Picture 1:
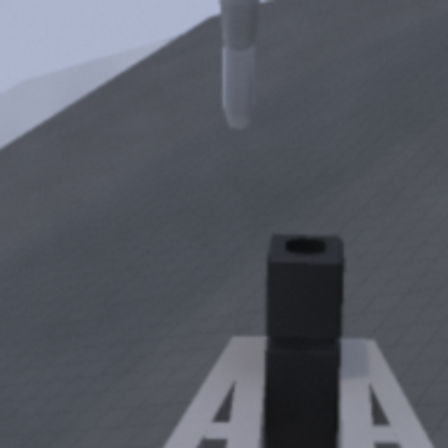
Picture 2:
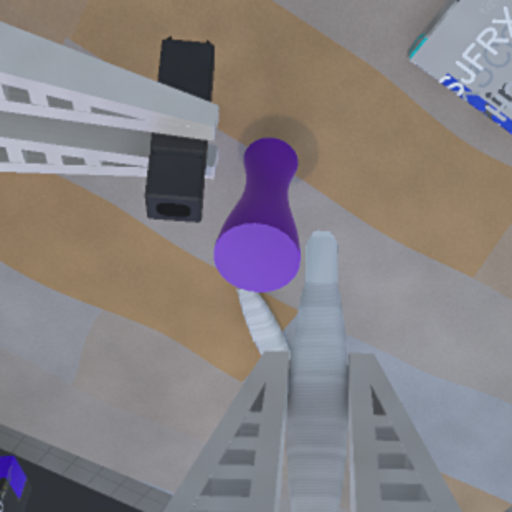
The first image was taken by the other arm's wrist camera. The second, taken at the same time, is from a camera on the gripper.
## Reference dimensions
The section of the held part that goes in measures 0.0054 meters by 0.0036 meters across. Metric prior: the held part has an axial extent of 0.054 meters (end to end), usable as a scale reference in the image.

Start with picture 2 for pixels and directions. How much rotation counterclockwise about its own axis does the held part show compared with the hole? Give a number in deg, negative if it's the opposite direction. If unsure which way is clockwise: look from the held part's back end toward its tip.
5

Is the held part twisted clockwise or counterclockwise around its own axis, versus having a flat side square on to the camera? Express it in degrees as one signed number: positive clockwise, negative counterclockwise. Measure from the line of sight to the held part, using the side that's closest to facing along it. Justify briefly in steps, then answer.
Across its tip, its midline runs from (312, 233) to (331, 234)
Square to the camera, that would run from (312, 233) to (331, 234)
So it's rolled about 0°
So: 0

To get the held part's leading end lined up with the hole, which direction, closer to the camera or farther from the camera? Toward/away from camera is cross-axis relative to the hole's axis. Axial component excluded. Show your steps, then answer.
Picture 2: tip at (322, 234), hole at (173, 210)
Picture 1: tip at (238, 125), hole at (305, 246)
Let g be the gap along the axis, d the offset away from picture 2's camera, and s the offset to the right in picture 2
s ≈ 26.0 mm
In picture 2 it looks 0.9 mm out along the axis: 0.85 g + 0.52 d - 0.05 s = 0.9
In picture 1 it looks -8.7 mm across the axis (right is positive): 1.0 d = -8.7
Solving: g = 7.9 mm, d = -8.7 mm
So: farther

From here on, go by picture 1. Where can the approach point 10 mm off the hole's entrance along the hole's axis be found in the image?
(308, 153)

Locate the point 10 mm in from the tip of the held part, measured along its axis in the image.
(238, 43)

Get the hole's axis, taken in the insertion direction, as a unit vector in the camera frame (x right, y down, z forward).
[-0.03, 0.94, 0.34]

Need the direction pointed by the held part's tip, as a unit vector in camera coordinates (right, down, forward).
[-0.03, 0.94, 0.34]

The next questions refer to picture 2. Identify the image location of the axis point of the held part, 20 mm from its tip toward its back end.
(319, 341)

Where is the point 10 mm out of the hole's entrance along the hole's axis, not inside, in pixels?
(168, 259)

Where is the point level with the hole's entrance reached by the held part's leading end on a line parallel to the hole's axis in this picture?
(323, 194)

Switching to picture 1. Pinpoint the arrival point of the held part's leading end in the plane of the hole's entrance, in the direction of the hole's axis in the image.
(237, 188)

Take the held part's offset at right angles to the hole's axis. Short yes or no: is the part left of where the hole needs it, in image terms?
Yes

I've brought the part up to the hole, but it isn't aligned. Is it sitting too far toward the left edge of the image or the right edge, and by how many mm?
The left edge, 8.0 mm
